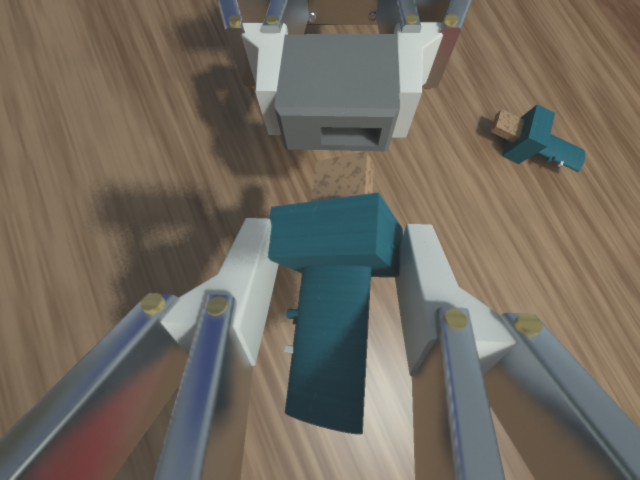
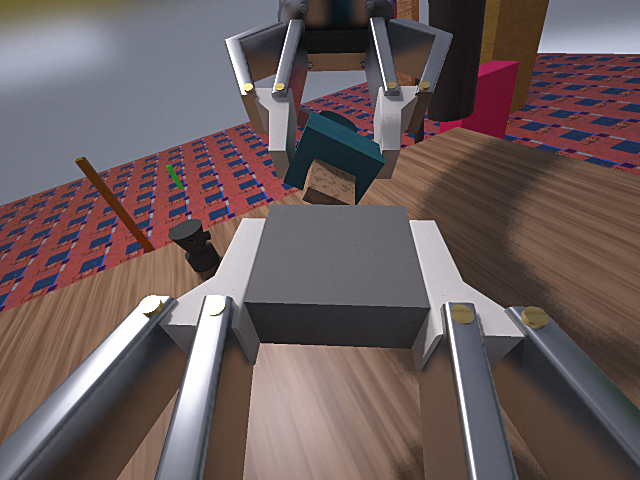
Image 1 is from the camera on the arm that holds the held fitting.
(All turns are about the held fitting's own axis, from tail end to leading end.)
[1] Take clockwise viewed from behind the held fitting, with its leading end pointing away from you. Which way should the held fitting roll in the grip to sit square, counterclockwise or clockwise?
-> Clockwise
